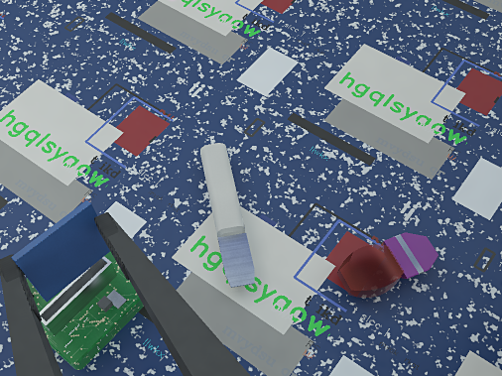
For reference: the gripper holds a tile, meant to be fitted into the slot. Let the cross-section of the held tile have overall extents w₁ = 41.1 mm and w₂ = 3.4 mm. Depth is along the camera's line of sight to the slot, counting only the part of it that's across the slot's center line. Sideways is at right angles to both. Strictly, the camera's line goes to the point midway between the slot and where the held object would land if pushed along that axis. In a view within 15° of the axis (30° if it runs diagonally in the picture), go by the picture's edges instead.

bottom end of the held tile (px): [79, 273]
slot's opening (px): [74, 288]
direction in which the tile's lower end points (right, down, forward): [0.11, 0.51, 0.85]
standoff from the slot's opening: 12.0 mm
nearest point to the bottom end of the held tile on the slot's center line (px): [68, 278]
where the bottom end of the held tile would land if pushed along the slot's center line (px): [84, 283]
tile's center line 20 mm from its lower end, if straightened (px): [68, 253]

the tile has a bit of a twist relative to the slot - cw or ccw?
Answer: cw

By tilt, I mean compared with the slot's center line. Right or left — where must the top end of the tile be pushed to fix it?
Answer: It must be pushed to the right.

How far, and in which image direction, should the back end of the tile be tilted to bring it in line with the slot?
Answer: 1.5° to the right

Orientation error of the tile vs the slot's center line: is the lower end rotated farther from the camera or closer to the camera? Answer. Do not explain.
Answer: closer

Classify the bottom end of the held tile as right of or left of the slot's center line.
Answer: right

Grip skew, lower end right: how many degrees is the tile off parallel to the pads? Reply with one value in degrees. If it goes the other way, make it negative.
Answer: 3.4

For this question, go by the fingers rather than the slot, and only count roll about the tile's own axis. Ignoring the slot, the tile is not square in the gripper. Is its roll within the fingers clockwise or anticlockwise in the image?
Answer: Anticlockwise

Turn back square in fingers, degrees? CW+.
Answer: +15.2°
